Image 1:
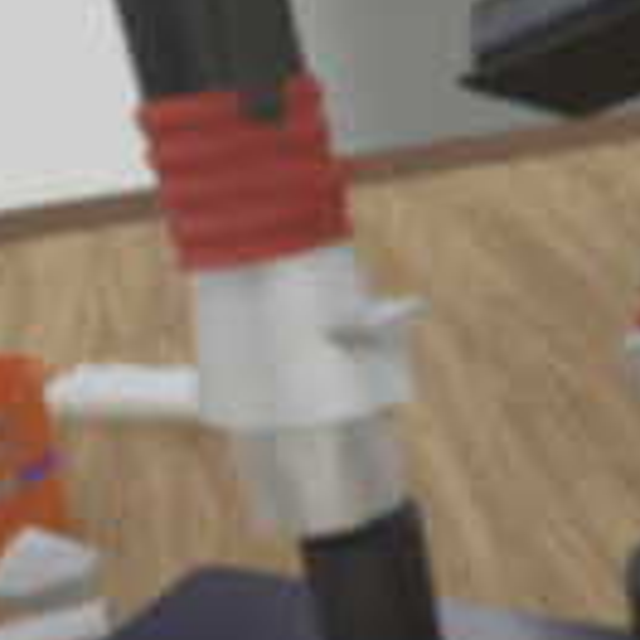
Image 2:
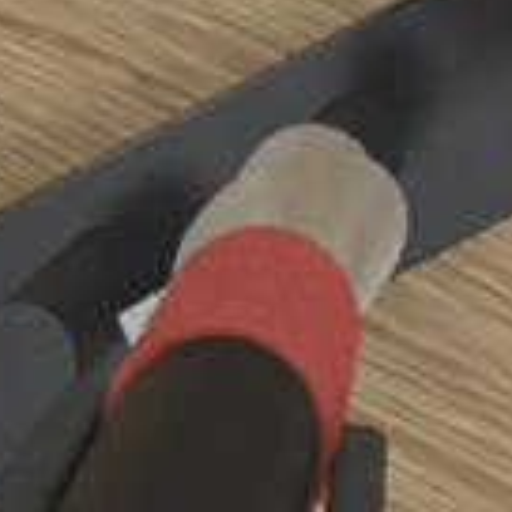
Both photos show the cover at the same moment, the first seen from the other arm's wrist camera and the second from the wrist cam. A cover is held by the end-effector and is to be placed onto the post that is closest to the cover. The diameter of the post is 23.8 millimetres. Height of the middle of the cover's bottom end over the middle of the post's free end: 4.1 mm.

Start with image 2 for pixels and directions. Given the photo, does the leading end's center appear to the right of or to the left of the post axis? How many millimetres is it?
0.6 mm right
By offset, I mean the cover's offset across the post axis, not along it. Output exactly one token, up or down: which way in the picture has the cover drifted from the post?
up
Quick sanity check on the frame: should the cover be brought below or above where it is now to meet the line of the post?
Below
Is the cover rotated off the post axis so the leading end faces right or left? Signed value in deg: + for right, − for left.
-7
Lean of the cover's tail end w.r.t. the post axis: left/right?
right
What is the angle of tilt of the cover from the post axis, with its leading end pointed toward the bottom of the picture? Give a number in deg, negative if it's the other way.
-1
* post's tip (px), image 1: [357, 516]
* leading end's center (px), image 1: [332, 504]
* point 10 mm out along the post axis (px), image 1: [347, 468]
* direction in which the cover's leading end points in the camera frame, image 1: [0.15, 0.91, 0.39]
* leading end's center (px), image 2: [309, 200]
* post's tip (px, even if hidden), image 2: [311, 214]
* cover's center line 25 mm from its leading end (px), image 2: [285, 262]
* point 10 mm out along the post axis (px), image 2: [297, 236]
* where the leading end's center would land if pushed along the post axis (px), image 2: [315, 192]
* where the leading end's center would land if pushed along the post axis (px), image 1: [336, 523]
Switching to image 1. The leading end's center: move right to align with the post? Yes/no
yes
